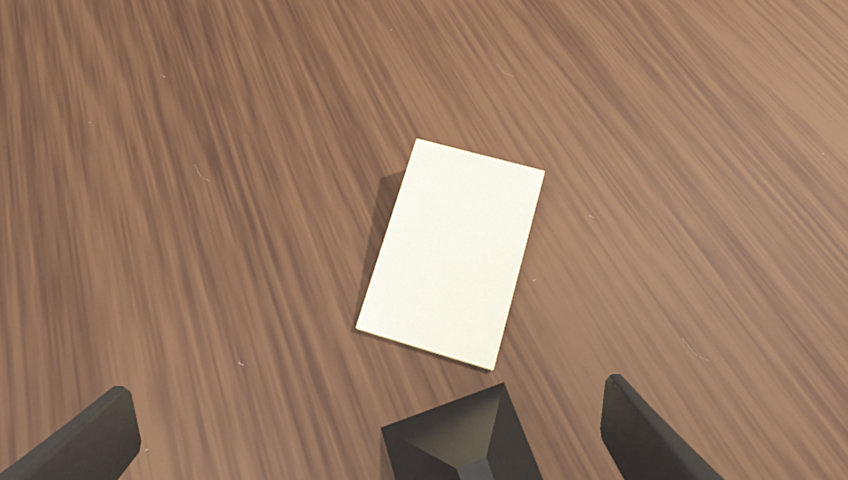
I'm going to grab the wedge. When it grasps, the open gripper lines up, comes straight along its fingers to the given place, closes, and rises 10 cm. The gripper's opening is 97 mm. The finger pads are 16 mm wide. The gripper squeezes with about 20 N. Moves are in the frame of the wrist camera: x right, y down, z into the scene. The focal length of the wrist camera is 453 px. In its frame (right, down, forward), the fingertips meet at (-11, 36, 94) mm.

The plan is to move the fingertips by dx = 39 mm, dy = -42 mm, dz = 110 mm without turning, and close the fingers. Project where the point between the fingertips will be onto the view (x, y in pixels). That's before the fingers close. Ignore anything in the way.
(485, 225)

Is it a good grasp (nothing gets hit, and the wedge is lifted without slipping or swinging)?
Yes

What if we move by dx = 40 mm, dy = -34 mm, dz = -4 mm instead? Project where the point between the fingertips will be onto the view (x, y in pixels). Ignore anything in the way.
(571, 249)
